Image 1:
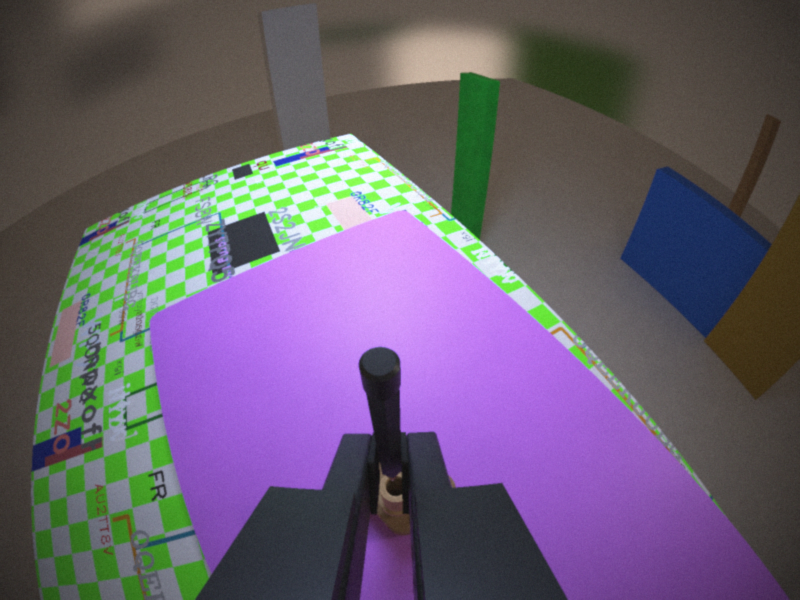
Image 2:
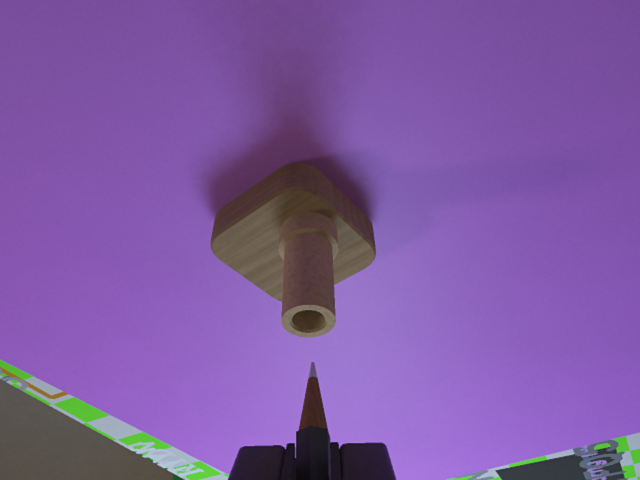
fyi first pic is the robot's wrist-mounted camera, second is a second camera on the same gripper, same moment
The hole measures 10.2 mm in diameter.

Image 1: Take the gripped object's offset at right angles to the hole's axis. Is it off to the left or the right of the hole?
left
